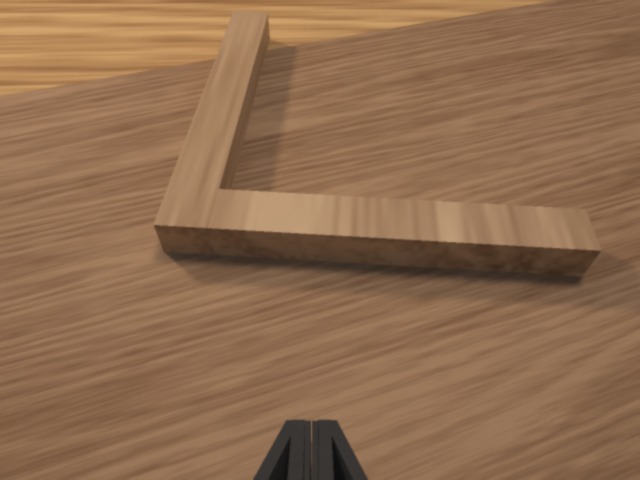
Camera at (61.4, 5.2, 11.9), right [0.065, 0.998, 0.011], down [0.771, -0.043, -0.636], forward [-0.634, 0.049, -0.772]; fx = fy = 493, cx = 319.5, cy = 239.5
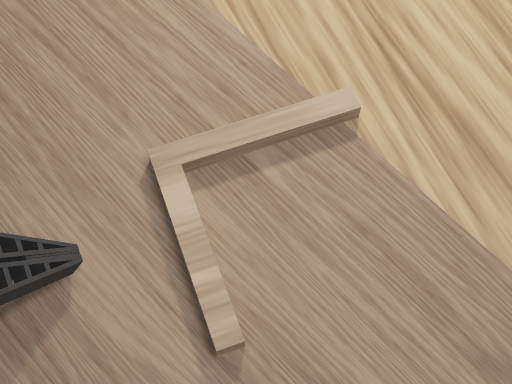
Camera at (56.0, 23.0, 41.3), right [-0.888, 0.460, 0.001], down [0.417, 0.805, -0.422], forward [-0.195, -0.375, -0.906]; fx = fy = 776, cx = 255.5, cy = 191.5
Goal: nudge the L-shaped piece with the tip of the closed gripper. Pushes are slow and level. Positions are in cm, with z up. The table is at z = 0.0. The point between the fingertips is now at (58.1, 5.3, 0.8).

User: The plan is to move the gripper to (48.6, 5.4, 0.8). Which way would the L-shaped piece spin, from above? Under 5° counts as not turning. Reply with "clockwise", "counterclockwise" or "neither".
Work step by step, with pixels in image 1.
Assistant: The push goes from (311, 448) to (297, 156).
In image 1, it goes mostly up.
The center of mass is at (295, 158).
The push's line passes through the center of mass.
Pushing up, through the center of mass, slides it with almost no turn.
Answer: neither
